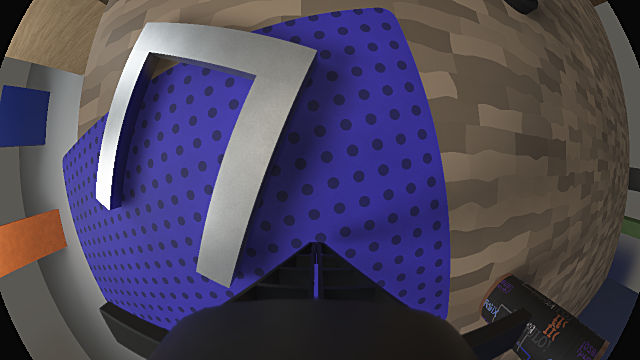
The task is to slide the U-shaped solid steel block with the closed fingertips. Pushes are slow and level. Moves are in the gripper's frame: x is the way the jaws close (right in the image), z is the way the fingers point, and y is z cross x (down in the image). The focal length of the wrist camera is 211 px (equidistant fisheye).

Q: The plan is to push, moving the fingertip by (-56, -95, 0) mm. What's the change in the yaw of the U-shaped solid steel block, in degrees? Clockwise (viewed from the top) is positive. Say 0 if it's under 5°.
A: -20

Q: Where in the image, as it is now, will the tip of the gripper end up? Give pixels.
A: (222, 81)

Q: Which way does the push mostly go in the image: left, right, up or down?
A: up

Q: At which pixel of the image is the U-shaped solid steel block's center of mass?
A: (176, 114)

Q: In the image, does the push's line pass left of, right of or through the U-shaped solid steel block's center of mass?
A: Right of it

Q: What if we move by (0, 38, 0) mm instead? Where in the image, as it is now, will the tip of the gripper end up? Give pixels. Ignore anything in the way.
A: (315, 299)

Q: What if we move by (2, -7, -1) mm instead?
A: (320, 236)
